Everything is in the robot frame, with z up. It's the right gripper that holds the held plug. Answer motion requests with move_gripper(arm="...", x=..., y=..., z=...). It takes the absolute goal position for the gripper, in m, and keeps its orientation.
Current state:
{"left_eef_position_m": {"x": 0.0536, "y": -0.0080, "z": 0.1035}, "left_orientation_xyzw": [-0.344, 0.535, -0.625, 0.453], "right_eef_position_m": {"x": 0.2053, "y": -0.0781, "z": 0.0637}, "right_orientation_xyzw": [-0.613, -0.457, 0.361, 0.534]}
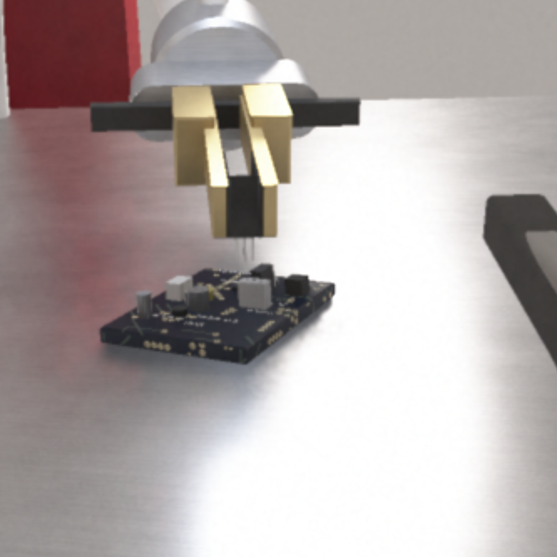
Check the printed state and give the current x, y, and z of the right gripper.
{"x": 0.2053, "y": -0.0781, "z": 0.0637}
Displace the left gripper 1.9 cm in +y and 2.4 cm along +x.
move_gripper(arm="left", x=0.0776, y=0.0110, z=0.1035)
